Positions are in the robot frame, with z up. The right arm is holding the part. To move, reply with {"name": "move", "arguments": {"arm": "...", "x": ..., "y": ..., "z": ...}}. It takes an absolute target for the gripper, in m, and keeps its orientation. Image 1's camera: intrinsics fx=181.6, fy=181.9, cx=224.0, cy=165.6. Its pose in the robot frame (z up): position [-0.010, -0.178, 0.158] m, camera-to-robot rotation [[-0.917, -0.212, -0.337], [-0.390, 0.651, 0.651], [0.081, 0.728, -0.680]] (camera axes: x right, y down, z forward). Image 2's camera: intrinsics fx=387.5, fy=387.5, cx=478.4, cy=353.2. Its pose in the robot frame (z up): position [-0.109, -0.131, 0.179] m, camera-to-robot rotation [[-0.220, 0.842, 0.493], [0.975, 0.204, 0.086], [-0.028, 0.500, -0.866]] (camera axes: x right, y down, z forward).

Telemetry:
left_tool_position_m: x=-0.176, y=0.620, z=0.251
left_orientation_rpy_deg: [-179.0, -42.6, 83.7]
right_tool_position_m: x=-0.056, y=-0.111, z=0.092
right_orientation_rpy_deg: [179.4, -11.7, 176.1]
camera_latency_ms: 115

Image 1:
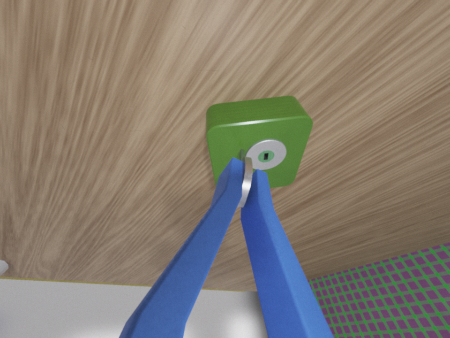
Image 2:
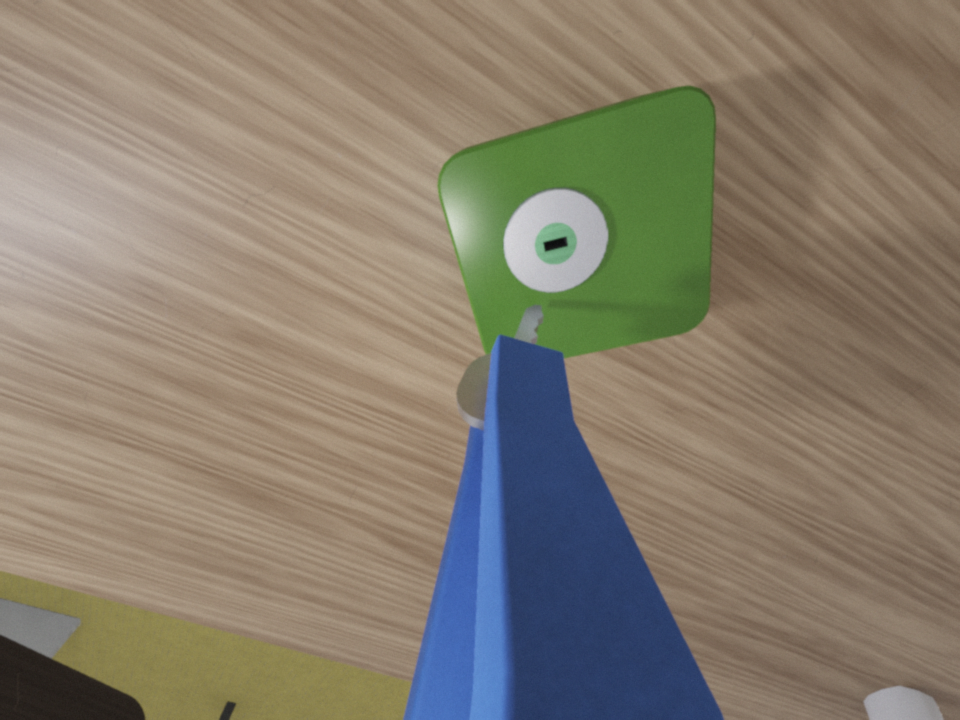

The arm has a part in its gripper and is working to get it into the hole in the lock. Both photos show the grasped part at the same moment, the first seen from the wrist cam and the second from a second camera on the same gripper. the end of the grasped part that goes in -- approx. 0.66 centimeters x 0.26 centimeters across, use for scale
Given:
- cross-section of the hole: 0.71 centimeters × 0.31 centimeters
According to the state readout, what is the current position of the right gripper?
x=-0.056, y=-0.111, z=0.092
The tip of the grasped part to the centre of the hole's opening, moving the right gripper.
{"name": "move", "arguments": {"arm": "right", "x": -0.077, "y": -0.112, "z": 0.091}}
